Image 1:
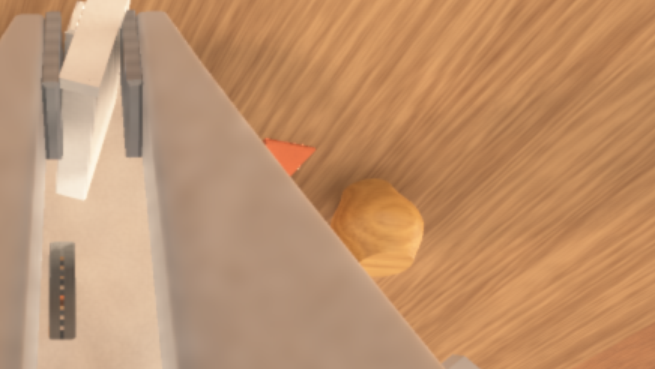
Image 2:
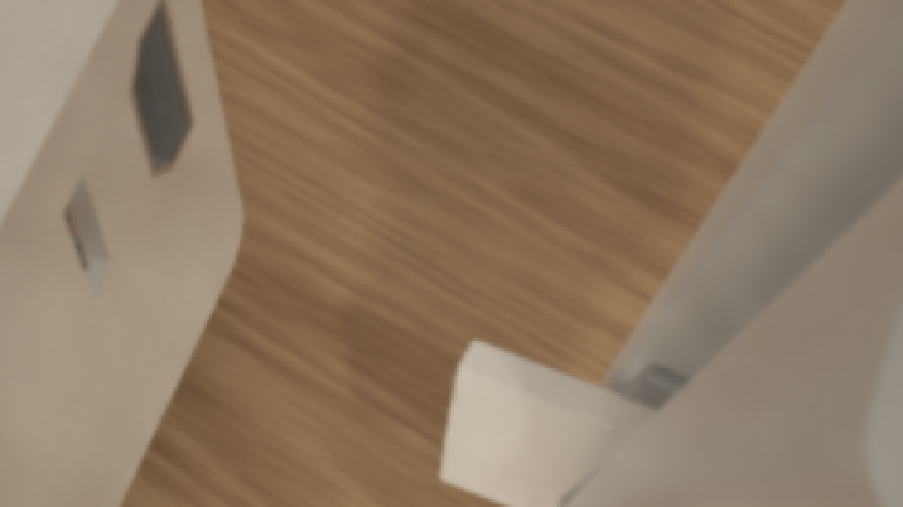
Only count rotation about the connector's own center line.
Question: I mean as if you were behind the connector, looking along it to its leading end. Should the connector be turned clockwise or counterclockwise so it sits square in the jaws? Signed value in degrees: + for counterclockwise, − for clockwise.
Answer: +16
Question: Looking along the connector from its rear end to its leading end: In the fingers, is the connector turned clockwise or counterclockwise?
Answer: Clockwise
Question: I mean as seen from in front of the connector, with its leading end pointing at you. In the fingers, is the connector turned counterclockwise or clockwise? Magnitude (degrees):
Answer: Counterclockwise, 16 degrees
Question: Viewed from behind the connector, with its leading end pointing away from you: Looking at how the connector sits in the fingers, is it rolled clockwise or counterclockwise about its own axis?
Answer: Clockwise
